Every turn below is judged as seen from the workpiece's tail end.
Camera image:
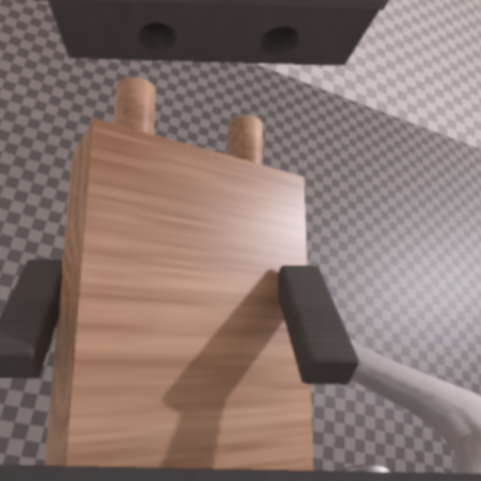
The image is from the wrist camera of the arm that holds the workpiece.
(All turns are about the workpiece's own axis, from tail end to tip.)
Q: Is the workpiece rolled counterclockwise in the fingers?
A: No
